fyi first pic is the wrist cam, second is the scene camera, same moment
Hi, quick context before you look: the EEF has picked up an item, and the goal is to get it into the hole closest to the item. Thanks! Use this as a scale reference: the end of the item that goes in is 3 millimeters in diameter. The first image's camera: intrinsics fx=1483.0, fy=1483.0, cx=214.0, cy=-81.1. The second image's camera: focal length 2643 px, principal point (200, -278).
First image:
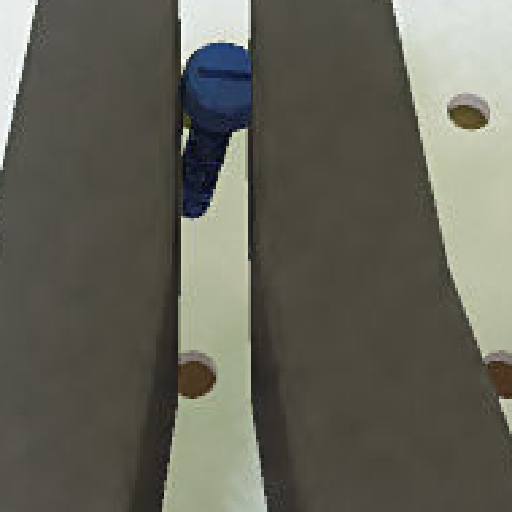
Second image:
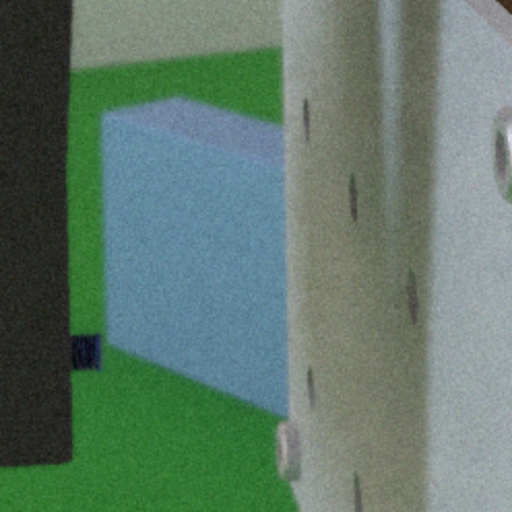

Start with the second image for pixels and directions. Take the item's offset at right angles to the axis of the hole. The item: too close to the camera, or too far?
Too far

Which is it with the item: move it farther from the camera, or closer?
Move it closer to the camera, 1.0 mm.

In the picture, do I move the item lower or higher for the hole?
Move it higher in the picture.

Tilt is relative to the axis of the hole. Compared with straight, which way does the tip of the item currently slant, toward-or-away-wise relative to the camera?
Toward the camera

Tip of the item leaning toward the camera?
Yes
